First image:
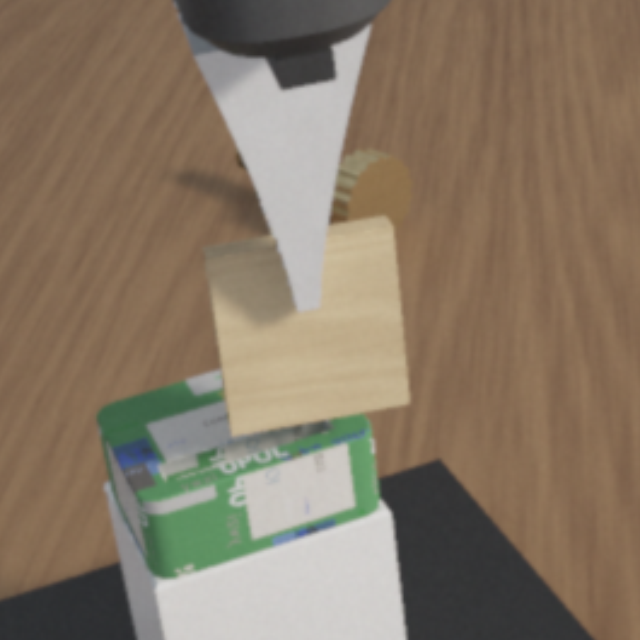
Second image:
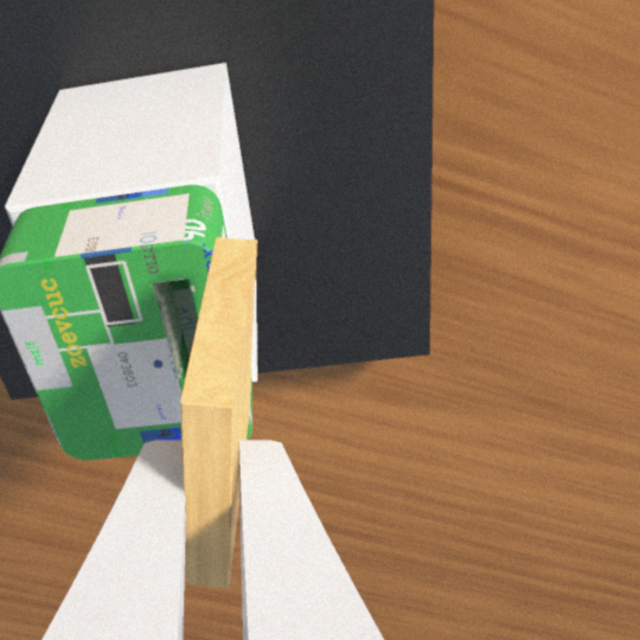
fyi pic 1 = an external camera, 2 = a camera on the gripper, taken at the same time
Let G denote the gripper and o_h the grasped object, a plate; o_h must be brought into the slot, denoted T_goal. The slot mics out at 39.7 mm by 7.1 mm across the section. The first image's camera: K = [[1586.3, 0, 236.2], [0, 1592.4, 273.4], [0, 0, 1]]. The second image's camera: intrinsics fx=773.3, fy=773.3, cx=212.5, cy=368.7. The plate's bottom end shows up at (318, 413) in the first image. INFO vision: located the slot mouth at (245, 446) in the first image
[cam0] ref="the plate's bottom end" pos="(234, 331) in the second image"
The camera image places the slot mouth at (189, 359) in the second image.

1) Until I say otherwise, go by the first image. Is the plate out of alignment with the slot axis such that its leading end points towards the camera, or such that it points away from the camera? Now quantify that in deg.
Towards, 5 degrees
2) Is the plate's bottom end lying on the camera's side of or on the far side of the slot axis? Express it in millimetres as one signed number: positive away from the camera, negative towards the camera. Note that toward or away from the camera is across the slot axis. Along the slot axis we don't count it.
-7.5
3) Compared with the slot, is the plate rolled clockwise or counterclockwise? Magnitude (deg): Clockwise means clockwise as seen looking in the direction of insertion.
Clockwise, 10 degrees
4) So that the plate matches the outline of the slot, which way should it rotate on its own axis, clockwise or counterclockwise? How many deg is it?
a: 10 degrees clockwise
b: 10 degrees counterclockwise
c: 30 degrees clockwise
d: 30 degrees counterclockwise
b
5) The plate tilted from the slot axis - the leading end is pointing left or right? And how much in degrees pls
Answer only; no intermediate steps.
Left, 1 degree
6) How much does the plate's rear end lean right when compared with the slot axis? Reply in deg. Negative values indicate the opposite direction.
1
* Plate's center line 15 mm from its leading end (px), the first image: (311, 351)
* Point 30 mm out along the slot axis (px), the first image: (227, 331)
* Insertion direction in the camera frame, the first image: [0.14, 0.88, 0.46]
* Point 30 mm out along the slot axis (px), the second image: (180, 468)
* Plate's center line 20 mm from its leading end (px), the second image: (223, 404)
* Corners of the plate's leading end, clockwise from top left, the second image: (216, 236), (257, 239), (249, 411), (215, 408)
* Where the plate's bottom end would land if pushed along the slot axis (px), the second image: (235, 297)
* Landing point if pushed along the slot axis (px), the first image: (324, 453)
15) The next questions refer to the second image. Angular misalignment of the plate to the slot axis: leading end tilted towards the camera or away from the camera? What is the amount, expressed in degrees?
Away, 1 degree
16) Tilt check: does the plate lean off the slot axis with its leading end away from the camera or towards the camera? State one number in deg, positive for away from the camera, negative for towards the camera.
1
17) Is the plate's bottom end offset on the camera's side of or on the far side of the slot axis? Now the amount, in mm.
Camera's side, 16.6 mm
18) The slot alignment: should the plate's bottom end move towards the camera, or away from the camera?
Away
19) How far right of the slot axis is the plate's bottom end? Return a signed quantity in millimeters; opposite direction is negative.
8.4
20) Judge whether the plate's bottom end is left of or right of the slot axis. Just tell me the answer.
Right
